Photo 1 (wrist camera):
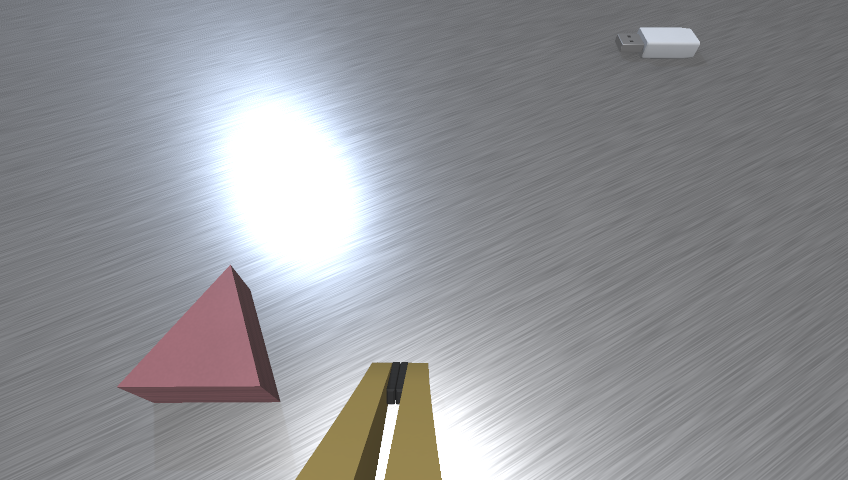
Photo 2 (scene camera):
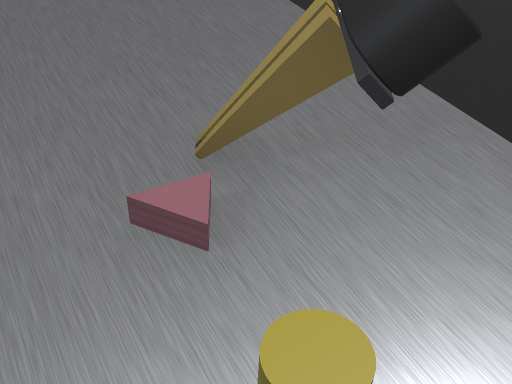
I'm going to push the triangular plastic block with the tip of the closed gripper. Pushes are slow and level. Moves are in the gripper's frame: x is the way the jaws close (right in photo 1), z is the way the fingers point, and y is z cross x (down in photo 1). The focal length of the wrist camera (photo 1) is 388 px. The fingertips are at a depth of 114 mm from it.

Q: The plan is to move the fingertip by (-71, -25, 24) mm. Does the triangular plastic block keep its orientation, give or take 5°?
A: No.

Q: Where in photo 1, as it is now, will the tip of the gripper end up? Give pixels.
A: (206, 266)

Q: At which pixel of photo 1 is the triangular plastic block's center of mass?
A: (217, 350)
